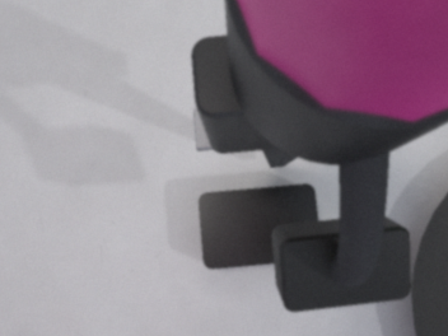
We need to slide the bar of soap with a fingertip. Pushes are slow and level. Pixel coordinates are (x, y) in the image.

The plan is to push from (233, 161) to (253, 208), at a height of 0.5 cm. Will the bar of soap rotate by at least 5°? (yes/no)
no
